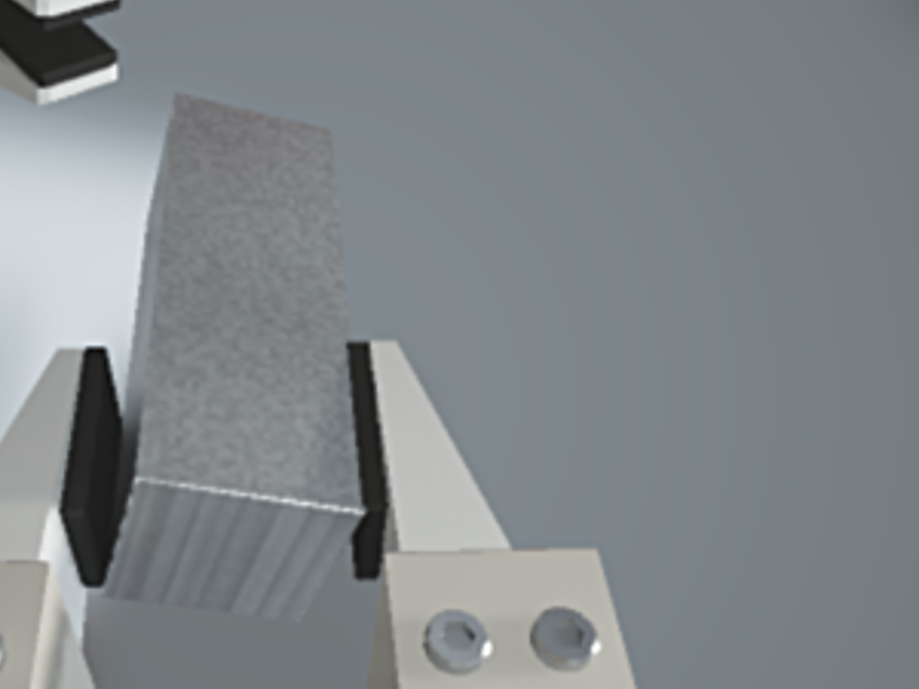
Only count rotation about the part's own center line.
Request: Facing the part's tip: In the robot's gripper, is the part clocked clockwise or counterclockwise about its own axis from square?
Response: Counterclockwise
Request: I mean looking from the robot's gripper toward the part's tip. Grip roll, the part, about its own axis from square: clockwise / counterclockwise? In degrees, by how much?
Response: Clockwise, 16°
